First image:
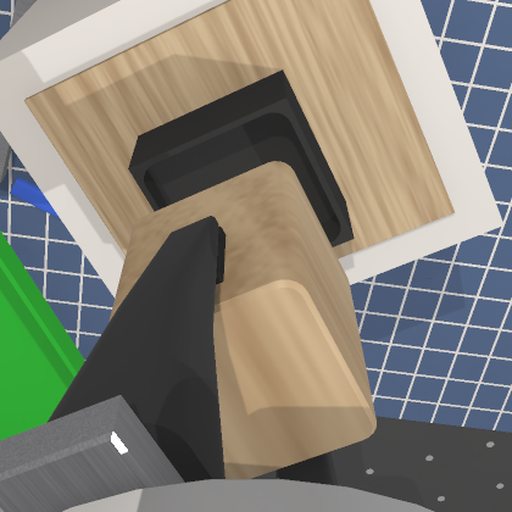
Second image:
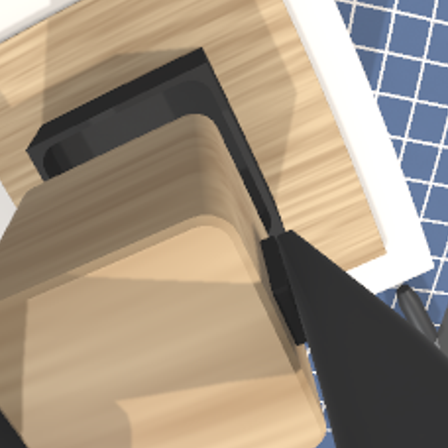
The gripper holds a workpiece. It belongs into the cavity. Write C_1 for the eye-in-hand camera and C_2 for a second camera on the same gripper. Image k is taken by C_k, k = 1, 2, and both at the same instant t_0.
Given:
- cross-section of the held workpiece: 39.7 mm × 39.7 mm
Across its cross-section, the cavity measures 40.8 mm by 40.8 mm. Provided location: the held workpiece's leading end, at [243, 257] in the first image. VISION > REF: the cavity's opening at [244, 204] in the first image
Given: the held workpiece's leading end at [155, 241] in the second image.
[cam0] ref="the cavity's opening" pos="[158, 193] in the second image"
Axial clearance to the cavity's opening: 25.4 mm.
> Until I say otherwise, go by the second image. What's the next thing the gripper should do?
It's lined up and straight, so guide it straight in.
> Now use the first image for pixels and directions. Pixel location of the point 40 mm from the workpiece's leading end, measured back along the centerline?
[241, 370]
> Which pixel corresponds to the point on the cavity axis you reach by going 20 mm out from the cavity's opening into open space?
[243, 244]
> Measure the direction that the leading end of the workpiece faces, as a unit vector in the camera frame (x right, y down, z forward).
[0.00, -0.49, 0.87]
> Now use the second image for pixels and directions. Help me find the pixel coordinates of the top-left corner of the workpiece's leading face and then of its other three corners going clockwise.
[20, 197], [203, 111], [284, 282], [112, 351]
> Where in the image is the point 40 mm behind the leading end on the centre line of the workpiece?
[147, 361]
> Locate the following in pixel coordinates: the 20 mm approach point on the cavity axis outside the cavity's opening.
[156, 230]
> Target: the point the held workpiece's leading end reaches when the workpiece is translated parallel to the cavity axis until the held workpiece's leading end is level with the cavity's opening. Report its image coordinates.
[158, 193]
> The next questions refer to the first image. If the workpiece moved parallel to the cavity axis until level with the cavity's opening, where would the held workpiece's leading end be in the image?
[243, 205]
